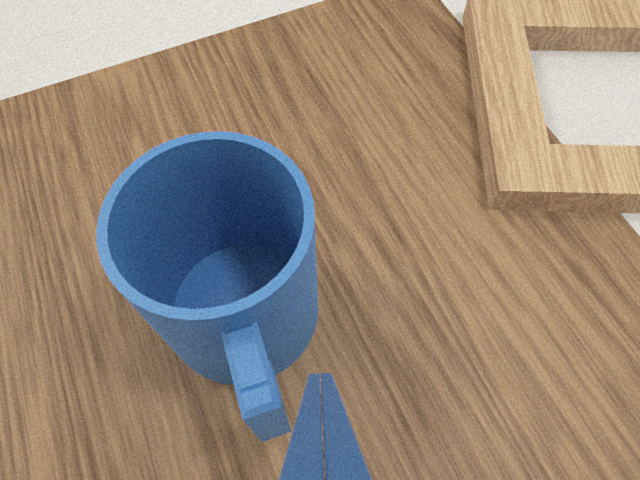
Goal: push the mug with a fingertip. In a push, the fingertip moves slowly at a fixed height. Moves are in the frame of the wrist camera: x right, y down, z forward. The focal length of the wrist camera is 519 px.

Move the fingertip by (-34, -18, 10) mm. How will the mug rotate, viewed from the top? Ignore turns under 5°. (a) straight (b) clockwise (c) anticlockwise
b

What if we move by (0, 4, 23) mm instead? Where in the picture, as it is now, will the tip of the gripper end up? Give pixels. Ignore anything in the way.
(320, 372)

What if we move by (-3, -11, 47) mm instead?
(314, 320)
